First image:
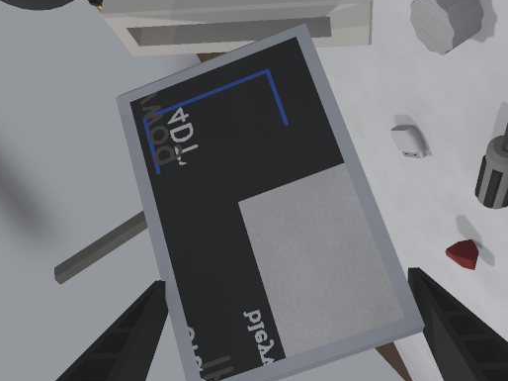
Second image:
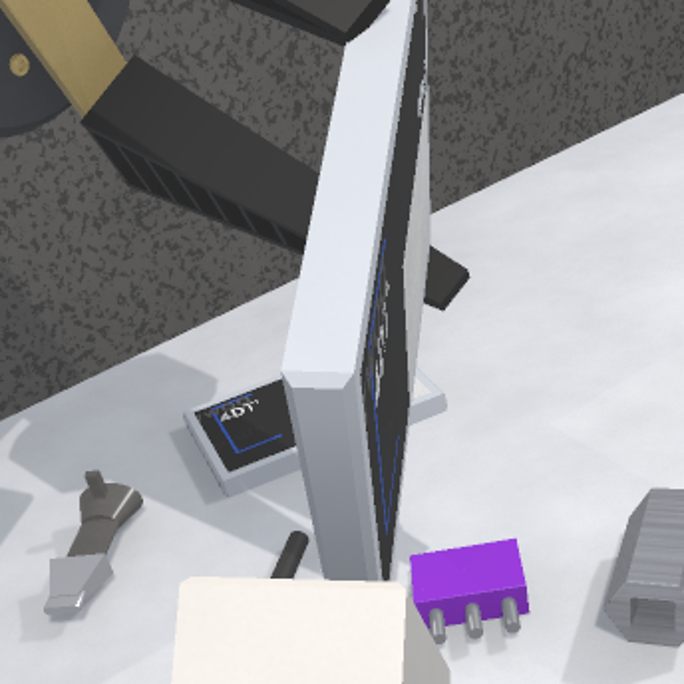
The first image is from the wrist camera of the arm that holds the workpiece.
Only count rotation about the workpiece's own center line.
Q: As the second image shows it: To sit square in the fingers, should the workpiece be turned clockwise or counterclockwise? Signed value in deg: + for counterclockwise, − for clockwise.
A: 9
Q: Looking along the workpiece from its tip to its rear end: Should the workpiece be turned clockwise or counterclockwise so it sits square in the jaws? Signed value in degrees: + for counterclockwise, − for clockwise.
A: 9
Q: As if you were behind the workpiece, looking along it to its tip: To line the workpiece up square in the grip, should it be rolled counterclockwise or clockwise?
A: clockwise
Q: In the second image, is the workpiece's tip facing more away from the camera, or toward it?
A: toward
